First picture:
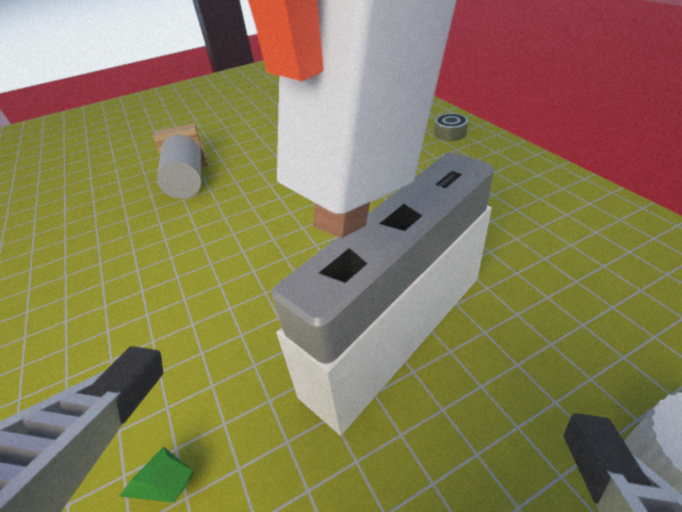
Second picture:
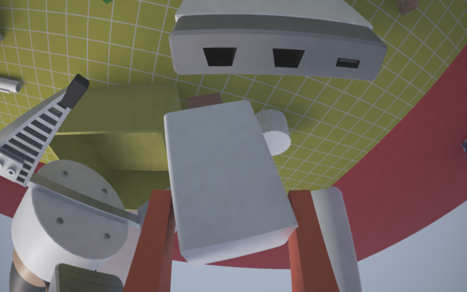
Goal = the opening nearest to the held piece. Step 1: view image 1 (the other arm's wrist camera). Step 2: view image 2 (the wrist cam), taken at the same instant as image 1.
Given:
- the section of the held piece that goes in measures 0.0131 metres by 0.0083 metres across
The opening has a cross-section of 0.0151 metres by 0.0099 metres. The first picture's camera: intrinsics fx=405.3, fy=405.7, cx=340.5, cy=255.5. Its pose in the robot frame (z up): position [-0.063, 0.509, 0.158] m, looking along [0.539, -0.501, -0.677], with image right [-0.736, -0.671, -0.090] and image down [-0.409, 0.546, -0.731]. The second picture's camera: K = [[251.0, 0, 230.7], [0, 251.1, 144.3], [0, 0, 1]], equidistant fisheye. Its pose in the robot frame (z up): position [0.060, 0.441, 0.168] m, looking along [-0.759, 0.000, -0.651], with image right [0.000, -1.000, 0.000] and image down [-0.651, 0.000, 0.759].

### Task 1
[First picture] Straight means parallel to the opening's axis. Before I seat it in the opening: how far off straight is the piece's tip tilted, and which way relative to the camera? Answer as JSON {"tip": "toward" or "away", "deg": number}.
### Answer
{"tip": "toward", "deg": 6.8}

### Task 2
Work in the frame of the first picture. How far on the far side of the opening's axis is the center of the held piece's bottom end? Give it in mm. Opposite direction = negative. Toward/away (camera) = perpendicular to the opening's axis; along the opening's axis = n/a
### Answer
-9.2

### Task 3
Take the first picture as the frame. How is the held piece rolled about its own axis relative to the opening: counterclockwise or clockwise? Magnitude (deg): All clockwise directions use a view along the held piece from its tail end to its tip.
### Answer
0.0°

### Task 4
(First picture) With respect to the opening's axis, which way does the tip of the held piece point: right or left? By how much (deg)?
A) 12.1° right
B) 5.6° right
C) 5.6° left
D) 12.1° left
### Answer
D
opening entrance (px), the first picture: (345, 266)
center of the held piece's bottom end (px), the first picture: (342, 226)
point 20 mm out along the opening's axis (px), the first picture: (339, 216)
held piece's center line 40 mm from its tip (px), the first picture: (364, 58)
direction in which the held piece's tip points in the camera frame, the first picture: [-0.11, 0.81, 0.57]
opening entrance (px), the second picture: (220, 57)
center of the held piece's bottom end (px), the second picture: (203, 102)
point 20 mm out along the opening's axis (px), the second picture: (218, 82)
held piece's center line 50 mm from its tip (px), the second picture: (233, 224)
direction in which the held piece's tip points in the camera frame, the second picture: [-0.23, -0.78, 0.59]
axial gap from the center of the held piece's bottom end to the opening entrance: 23.6 mm
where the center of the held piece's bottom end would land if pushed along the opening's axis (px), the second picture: (207, 70)
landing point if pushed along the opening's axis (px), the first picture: (349, 287)

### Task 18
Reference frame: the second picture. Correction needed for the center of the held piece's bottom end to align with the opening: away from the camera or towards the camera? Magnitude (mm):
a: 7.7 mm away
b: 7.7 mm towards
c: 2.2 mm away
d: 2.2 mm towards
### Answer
b

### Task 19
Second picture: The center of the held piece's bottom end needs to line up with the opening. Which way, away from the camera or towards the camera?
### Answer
towards
